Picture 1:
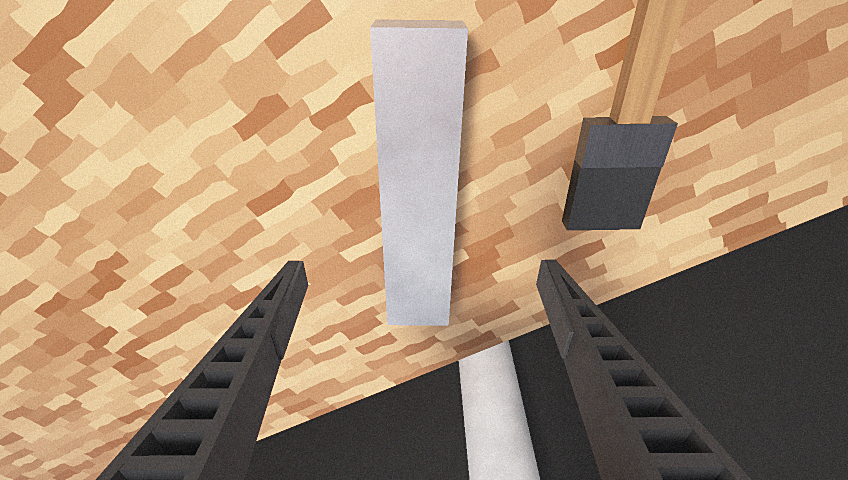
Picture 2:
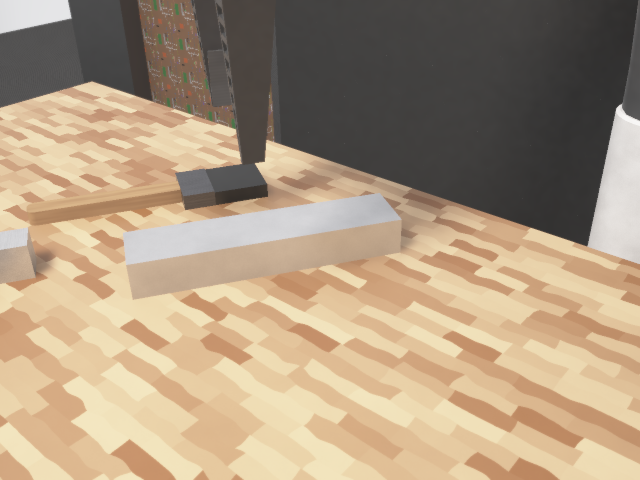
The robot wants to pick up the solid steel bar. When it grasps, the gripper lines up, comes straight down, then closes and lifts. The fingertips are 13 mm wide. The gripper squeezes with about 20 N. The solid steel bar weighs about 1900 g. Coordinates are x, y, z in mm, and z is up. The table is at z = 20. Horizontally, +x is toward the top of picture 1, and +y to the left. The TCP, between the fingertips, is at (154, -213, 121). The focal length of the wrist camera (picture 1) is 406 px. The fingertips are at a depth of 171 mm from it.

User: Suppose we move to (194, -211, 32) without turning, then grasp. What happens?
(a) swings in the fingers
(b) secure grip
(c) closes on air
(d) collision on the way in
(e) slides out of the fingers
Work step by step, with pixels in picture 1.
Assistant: Open fingertips: (327, 110) and (507, 110)
Their height above the table: 12 mm
Way in: clear.
The fingers overlap it by 16 mm from their tips.
Width at the pads: 44 mm
Once gripped, the pads press on it head-on.
Weight: about 1900 g
Center of mass: (418, 199), 54 mm horizontally from the middle of where it's gripped
That's more twist than the pads can resist.
Answer: a
